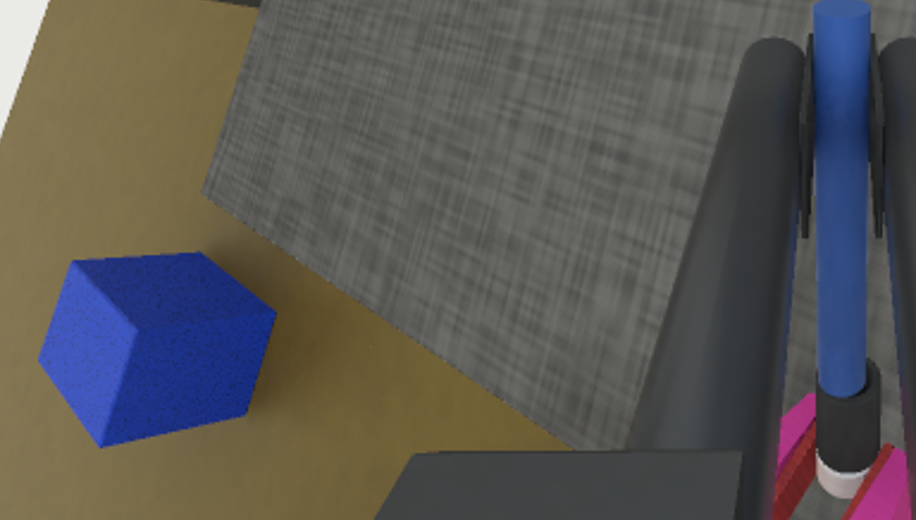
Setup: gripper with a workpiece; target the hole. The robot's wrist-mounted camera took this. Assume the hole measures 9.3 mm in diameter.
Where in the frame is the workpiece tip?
(842,376)
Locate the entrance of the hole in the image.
(848,376)
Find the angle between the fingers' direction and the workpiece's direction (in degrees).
90.0°
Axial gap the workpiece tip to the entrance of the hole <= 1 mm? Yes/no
no
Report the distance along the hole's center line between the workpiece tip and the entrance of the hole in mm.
8 mm
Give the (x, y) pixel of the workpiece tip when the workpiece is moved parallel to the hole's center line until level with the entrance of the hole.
(842,412)
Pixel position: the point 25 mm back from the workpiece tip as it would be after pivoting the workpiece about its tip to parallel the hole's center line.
(841,255)
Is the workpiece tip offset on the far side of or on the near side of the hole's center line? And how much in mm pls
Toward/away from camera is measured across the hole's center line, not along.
near side, 8 mm
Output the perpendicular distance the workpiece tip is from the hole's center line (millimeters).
8 mm
